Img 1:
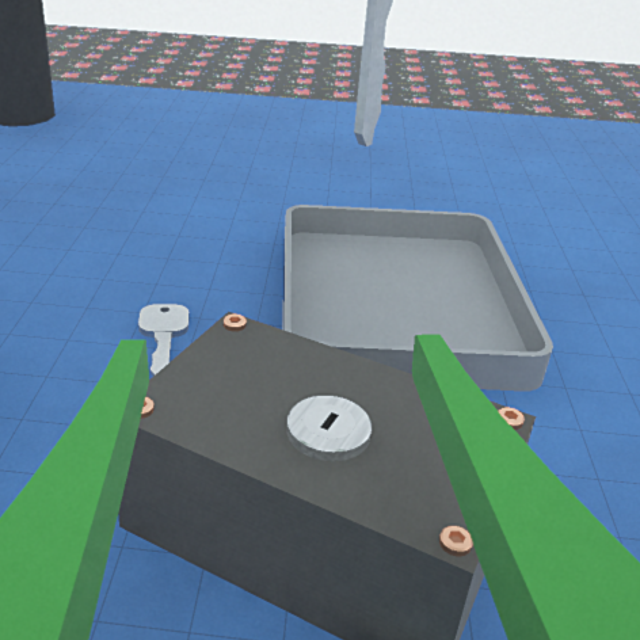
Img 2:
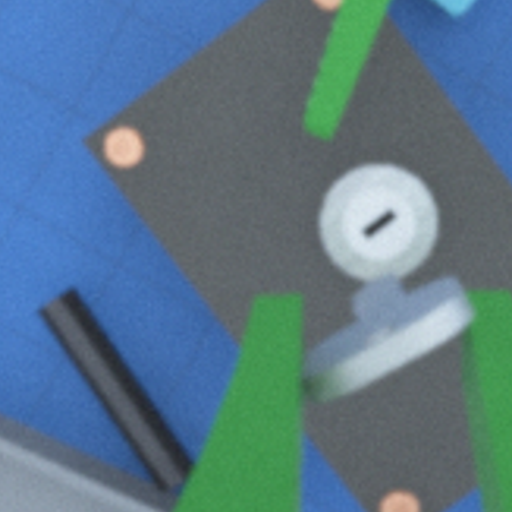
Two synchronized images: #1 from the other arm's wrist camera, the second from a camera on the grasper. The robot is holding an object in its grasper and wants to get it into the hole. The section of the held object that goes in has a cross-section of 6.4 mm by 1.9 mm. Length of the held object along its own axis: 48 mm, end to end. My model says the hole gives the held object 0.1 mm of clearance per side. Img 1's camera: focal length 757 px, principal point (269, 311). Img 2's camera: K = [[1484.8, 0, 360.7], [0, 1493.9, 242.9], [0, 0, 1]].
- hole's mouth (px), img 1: (329, 421)
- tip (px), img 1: (365, 144)
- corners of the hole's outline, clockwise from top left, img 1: (331, 412), (339, 415), (327, 430), (319, 427)
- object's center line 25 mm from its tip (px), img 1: (379, 9)
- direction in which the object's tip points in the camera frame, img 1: [-0.04, 0.84, 0.54]
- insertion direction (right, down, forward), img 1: [-0.04, 0.84, 0.54]
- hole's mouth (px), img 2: (379, 224)
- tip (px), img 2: (375, 286)
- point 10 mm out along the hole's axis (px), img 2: (380, 229)
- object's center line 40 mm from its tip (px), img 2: (385, 341)
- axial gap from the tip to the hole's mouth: 68.9 mm
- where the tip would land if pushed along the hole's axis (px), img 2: (366, 233)
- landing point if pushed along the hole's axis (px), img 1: (334, 414)

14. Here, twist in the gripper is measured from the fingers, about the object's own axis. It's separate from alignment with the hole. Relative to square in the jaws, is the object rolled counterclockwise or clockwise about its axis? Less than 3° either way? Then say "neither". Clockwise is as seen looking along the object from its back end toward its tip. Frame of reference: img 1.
counterclockwise

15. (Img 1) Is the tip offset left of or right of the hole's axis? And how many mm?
right, 1.0 mm

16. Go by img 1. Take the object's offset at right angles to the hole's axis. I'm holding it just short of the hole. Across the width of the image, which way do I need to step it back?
To the left.

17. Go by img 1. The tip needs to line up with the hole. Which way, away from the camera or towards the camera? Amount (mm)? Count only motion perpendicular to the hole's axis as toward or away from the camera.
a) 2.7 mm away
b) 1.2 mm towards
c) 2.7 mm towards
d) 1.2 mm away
c

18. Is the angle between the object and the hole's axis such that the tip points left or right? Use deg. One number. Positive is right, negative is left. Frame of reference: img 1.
0.3
